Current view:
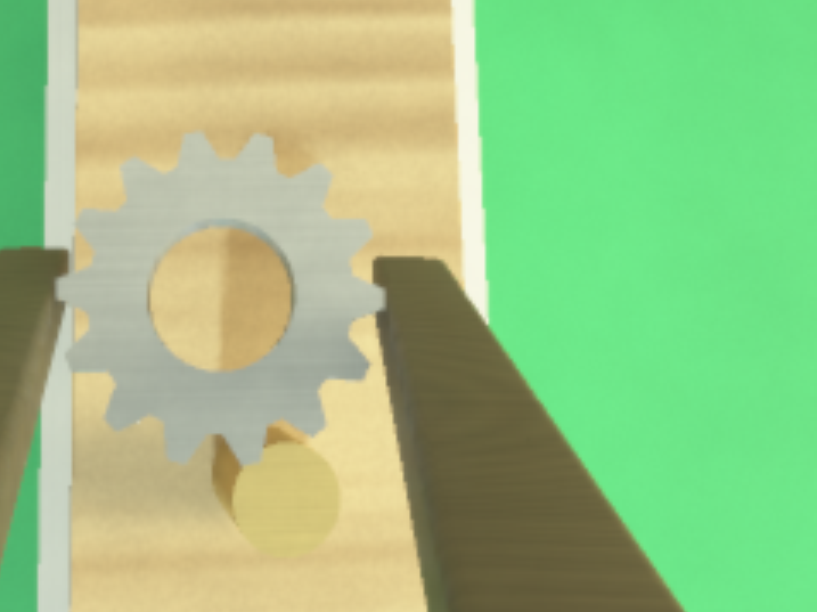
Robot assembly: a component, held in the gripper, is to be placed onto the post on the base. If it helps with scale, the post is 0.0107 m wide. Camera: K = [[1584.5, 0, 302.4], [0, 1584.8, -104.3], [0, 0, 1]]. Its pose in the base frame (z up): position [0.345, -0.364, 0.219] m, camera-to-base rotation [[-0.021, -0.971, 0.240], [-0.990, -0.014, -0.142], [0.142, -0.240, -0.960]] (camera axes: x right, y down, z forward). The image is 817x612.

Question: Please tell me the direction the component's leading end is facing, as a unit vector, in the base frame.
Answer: [-0.05, -0.09, -0.99]

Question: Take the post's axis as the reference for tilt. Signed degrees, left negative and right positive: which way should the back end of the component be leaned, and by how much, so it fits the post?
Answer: +5°

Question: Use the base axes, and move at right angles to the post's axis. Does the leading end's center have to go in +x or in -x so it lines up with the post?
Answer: -x

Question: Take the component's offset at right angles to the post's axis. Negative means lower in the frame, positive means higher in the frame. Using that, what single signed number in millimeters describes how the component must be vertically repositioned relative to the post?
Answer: -19.2 mm

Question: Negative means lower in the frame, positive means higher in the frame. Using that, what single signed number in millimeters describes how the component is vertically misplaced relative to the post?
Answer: +19.2 mm

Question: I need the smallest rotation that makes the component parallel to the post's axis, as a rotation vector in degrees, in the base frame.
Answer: [5, -3, 0]

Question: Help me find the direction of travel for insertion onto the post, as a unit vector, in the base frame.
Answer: [0.00, 0.00, -1.00]

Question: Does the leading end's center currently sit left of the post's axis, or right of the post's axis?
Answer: left

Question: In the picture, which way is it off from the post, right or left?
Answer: left
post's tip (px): (286, 499)
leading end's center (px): (221, 298)
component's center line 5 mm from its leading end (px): (221, 295)
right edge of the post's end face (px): (340, 498)
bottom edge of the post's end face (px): (286, 557)
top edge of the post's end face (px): (287, 442)

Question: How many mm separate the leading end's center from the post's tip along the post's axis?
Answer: Can't tell exactly from nearly end-on: about 5 to 22 mm. A look from the side would help.
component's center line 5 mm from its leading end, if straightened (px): (226, 298)
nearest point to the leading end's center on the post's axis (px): (310, 522)
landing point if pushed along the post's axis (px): (206, 298)
